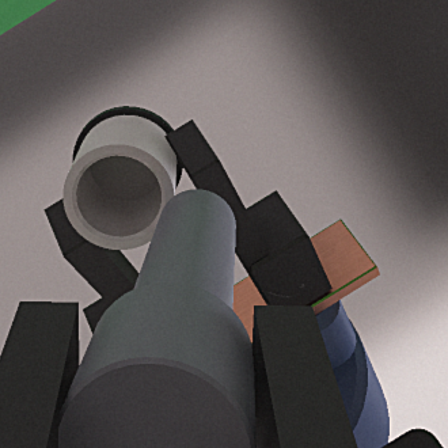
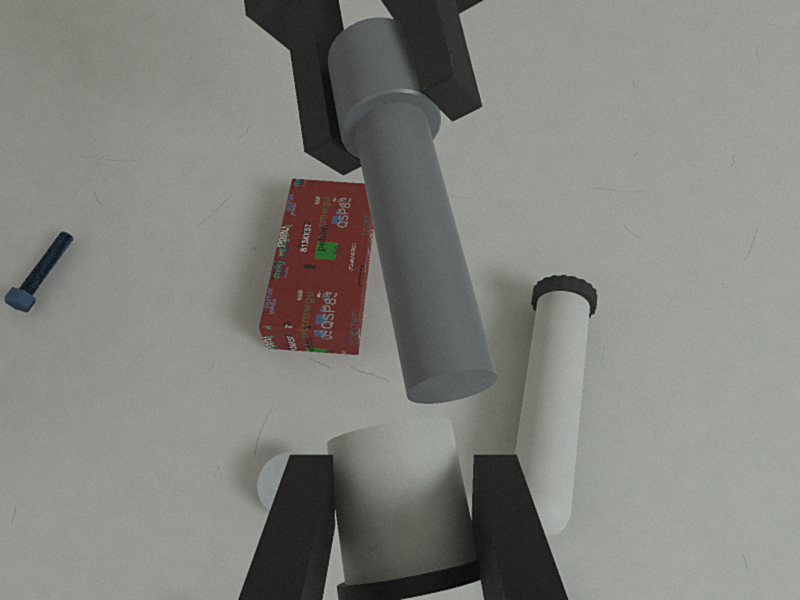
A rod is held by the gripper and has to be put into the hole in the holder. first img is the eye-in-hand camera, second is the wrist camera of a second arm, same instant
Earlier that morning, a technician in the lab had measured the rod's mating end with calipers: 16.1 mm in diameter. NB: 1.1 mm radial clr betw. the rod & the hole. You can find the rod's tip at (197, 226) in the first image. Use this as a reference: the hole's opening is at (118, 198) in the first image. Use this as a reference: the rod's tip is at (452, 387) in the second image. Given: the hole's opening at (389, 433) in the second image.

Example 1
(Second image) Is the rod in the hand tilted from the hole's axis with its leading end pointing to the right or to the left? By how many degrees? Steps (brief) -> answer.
Leading end at (452, 387)
50 mm back along its center line: (399, 164)
If it were straight, that would be at (401, 148)
The difference has a component of 3.6 px to the left
At about 4.83 px/mm, that's 3.6 / 4.83 = 0.7 mm
Its rear end leans asin(0.7 / 50) = 1° that way, so its leading end points to the right
So: Right, 1 degree
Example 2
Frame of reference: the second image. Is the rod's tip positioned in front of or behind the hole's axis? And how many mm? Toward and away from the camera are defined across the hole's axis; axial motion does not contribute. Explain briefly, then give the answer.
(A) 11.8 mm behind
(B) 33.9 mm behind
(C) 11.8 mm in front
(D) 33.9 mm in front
The second image: leading end at (452, 387), hole at (389, 433)
The first image: leading end at (197, 226), hole at (118, 198)
Let g be the gap along the axis, d the offset away from the second image's camera, and s the offset to the right in the second image
s ≈ 12.8 mm
In the second image it looks 5.7 mm out along the axis: 0.99 g - 0.14 d + 0.01 s = 5.7
In the first image it looks 17.4 mm across the axis (right is positive): -0.66 d + 0.75 s = 17.4
Solving: g = 4.0 mm, d = -11.8 mm
So: C
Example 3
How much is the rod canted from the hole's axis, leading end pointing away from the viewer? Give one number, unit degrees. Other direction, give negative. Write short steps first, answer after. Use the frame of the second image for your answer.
Leading end at (452, 387)
50 mm back along its center line: (399, 164)
If it were straight, that would be at (401, 148)
The difference has a component of 15.0 px away from the viewer
At about 2.77 px/mm, that's 15.0 / 2.77 = 5.4 mm
Its rear end leans asin(5.4 / 50) = 6° that way, so its leading end points toward the viewer
So: -6
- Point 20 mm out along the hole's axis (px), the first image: (109, 235)
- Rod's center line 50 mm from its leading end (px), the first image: (177, 328)
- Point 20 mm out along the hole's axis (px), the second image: (372, 334)
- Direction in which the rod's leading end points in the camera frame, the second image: [0.18, 0.88, -0.44]
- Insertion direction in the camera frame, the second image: [0.18, 0.92, -0.35]
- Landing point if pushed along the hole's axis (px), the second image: (456, 410)
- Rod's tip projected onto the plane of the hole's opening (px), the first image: (197, 219)
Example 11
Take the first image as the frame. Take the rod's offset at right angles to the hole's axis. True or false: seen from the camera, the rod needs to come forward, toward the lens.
True
